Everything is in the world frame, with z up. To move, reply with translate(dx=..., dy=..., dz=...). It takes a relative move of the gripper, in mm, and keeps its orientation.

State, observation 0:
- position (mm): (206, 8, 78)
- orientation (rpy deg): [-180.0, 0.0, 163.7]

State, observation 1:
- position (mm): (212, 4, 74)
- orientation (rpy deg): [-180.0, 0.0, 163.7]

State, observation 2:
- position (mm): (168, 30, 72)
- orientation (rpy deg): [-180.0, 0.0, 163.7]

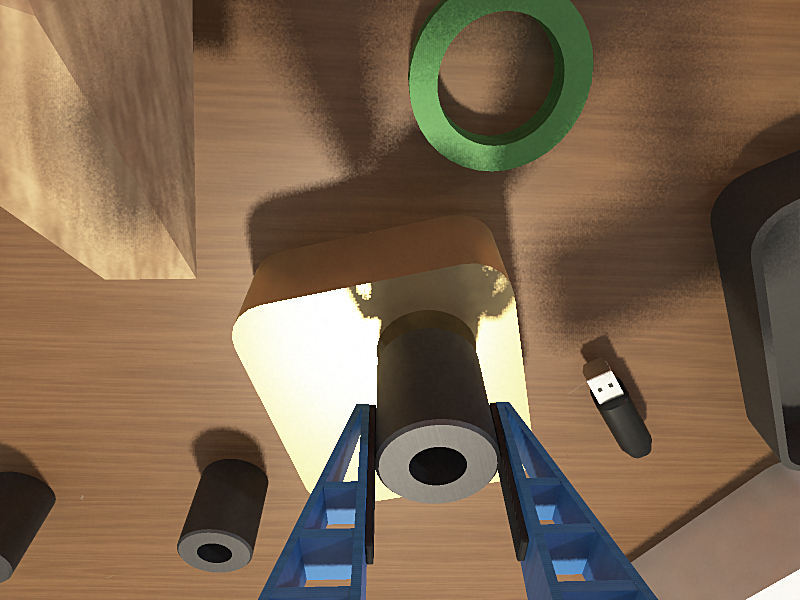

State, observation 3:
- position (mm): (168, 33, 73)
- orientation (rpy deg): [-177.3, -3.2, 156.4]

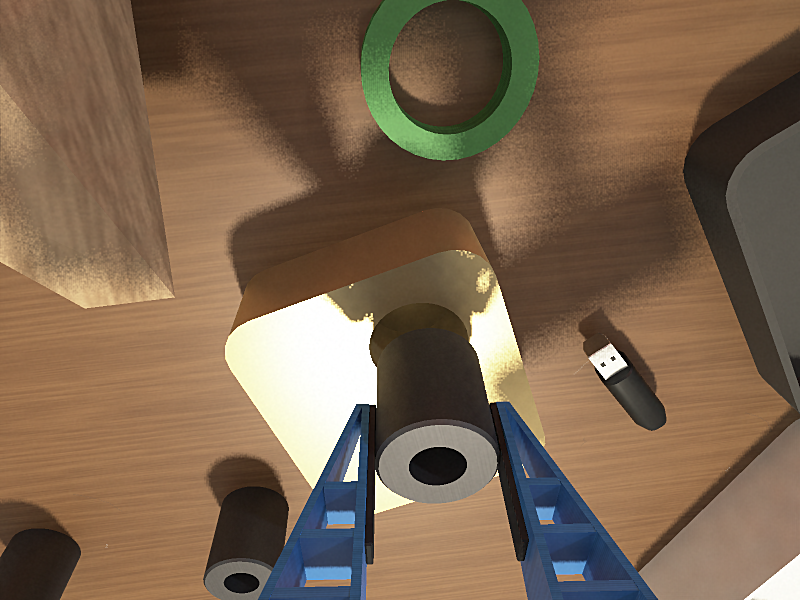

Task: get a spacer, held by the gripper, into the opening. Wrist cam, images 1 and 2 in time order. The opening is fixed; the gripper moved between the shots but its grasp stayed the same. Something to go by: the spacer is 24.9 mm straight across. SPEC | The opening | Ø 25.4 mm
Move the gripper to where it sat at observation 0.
translate(dx=38, dy=-25, dz=5)
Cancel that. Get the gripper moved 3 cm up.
translate(dx=0, dy=0, dz=30)
